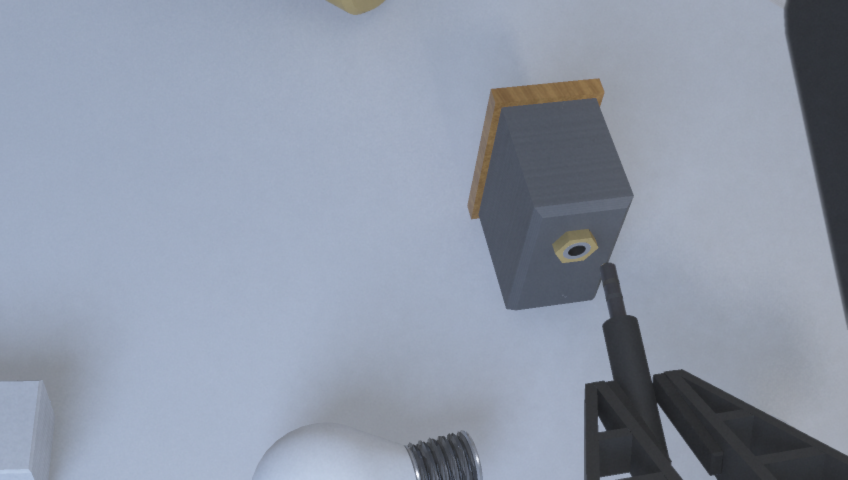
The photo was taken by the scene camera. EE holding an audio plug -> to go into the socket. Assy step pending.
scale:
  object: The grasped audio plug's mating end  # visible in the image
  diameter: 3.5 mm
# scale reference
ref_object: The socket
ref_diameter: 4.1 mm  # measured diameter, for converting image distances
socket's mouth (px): (576, 250)
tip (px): (607, 265)
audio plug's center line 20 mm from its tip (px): (625, 349)
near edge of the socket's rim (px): (575, 246)
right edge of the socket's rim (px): (585, 247)
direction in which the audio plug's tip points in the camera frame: [-0.11, -0.84, 0.53]
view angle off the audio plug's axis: 60.8°
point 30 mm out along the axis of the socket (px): (616, 367)
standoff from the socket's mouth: 11.3 mm
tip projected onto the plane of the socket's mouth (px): (591, 222)
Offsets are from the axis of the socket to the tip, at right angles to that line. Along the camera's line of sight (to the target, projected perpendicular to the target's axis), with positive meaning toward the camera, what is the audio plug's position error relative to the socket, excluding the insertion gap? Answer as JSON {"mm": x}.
{"mm": 9.2}
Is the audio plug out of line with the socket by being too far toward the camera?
Yes
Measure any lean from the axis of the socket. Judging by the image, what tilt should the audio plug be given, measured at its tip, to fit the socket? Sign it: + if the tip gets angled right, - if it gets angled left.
-6.2°
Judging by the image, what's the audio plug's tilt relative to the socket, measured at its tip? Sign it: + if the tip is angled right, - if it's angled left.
6.2°
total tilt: 6.2°
